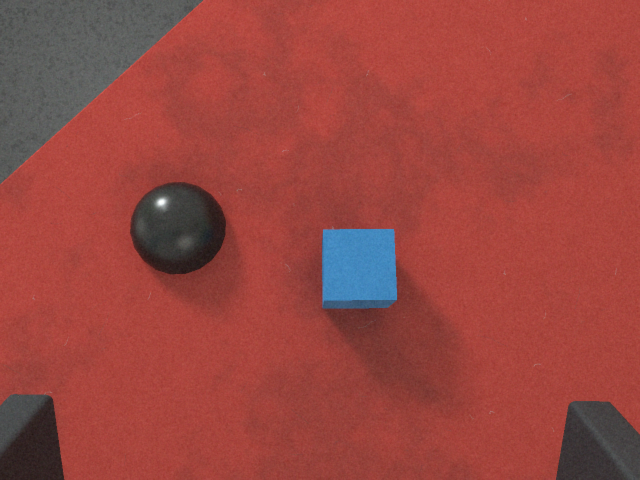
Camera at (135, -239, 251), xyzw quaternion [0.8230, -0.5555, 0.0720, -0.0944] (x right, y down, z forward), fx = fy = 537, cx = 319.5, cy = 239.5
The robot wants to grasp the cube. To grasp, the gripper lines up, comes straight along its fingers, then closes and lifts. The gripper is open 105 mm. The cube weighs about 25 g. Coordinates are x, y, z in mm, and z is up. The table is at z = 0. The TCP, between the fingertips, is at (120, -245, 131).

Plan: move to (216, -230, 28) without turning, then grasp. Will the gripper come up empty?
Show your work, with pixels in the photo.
Open fingertips: (244, 183) and (483, 187)
Their height above the table: 28 mm
Way in: clear.
Between the pads: nothing. They close 6 mm to the side of it.
Answer: Yes.

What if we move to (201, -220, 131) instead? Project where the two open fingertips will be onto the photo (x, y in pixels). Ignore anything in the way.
(130, 81) and (555, 89)
